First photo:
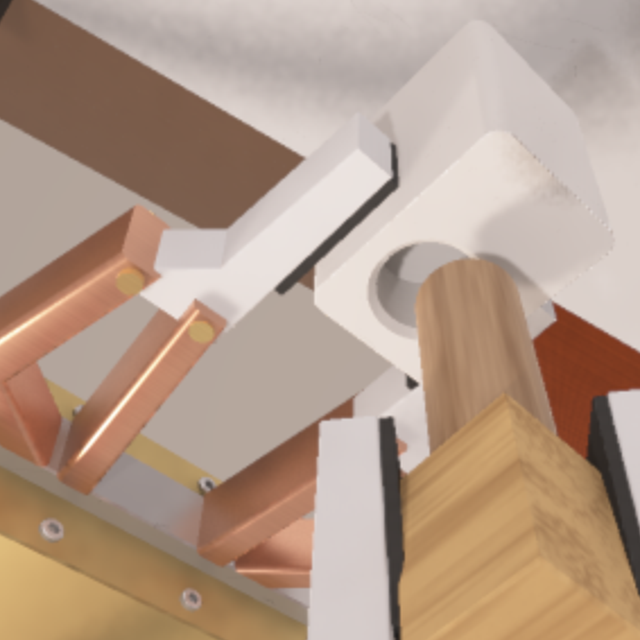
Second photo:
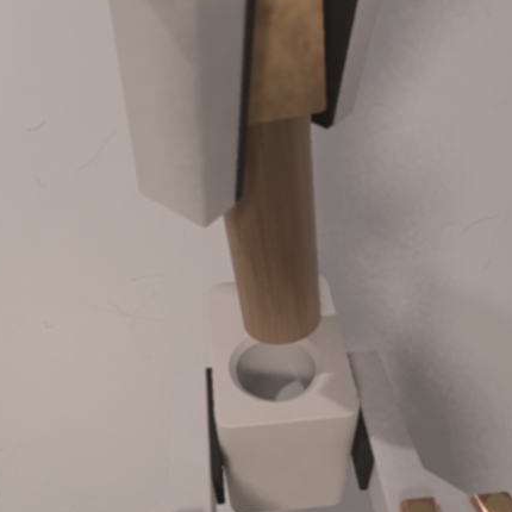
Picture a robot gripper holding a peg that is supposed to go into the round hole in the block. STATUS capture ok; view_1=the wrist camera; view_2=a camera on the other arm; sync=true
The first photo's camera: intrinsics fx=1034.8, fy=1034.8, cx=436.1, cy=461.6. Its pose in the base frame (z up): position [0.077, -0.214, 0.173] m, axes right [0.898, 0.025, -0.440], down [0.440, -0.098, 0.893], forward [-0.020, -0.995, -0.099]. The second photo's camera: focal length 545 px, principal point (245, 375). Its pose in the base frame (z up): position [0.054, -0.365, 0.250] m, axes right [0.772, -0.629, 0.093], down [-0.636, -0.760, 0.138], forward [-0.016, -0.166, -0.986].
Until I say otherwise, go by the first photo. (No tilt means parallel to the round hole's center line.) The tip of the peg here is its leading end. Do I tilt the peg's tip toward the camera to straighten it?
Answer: Yes.
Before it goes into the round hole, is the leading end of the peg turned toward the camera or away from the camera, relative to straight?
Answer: away
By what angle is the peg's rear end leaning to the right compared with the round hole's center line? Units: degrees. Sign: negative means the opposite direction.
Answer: 1.6
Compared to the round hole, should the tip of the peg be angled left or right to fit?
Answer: Right.
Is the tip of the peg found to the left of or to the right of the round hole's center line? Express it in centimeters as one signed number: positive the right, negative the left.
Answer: 0.6
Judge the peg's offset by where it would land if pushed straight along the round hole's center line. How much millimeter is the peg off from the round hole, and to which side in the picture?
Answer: 6 mm to the right
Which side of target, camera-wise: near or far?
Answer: Near.
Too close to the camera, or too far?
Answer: Too close.
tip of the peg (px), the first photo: (467, 306)
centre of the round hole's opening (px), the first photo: (428, 292)
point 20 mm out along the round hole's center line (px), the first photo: (434, 367)
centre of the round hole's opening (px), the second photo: (275, 364)
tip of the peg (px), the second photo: (281, 318)
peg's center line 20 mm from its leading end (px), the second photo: (272, 239)
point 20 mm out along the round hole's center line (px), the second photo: (274, 298)
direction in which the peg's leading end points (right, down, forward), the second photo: [0.14, 0.69, 0.71]
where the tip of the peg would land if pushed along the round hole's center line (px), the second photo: (281, 343)
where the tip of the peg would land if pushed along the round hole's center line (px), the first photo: (464, 277)
